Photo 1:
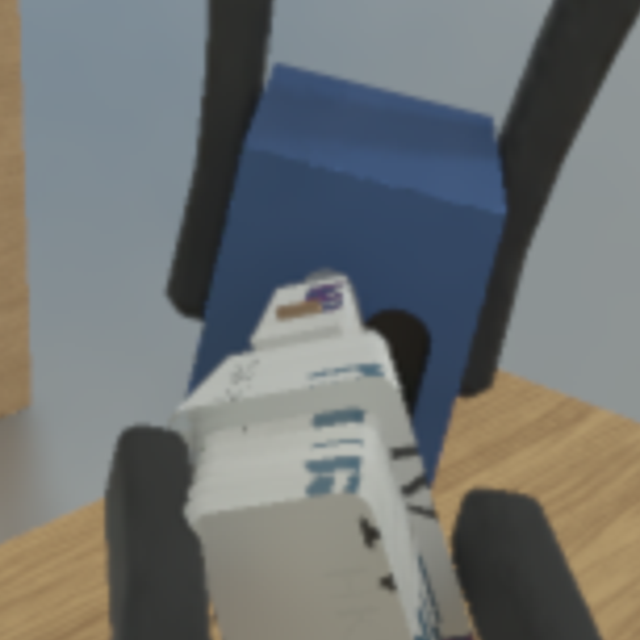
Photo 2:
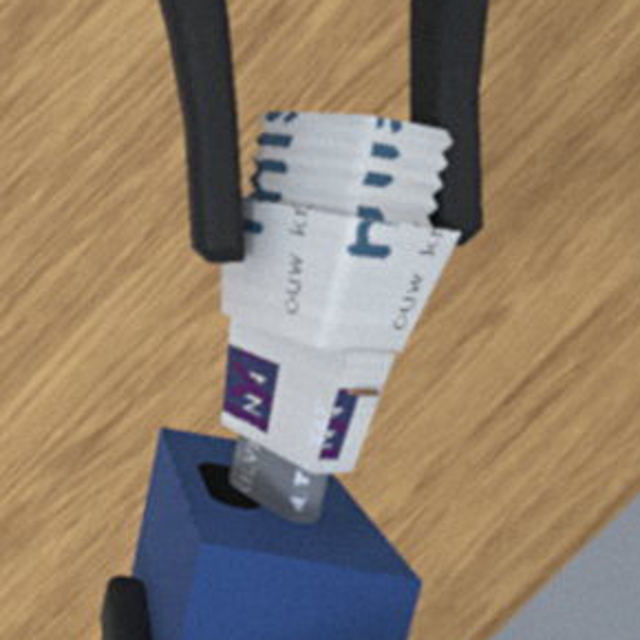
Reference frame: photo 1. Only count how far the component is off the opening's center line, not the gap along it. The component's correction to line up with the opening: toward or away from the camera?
Away
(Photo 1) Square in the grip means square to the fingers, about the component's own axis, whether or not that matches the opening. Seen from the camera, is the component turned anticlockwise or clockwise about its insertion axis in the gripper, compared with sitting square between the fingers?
Anticlockwise
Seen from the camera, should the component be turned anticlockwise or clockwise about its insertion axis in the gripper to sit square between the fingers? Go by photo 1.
Clockwise
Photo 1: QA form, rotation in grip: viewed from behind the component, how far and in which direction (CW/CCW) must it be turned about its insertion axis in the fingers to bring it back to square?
28.3° CW
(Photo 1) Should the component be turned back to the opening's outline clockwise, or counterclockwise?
clockwise
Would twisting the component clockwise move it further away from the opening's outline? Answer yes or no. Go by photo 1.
No
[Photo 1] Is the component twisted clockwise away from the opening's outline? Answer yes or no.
No
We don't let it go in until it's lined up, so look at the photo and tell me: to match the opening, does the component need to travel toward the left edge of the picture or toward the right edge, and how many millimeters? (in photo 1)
Toward the right edge, 4.7 mm
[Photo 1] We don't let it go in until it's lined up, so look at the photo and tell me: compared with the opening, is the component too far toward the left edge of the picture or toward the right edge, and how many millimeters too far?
Toward the left edge, 4.7 mm
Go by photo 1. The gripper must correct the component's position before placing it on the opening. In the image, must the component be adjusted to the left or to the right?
To the right
